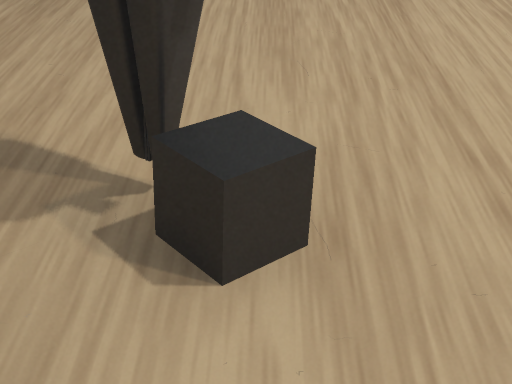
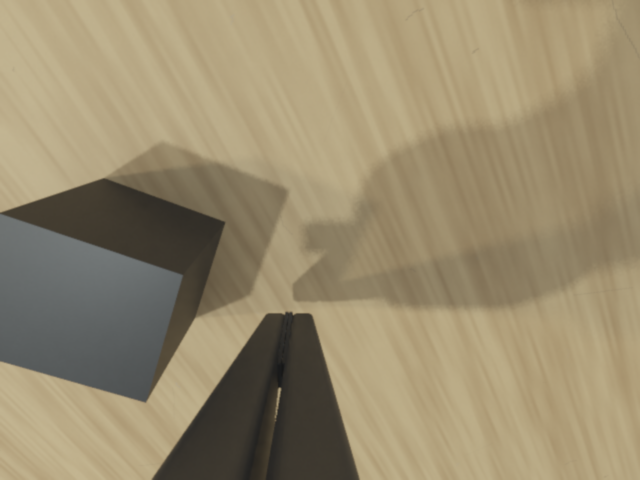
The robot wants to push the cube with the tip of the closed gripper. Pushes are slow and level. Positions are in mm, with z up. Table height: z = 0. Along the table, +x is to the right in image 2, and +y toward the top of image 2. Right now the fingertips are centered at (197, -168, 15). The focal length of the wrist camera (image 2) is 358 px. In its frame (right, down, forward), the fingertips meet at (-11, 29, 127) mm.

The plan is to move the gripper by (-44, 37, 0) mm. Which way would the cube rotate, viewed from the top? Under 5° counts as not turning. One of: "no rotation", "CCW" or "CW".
CCW

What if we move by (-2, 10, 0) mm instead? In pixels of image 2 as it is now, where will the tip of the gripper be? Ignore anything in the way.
(282, 297)

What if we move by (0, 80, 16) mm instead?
(274, 67)

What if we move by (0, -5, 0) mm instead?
(289, 333)
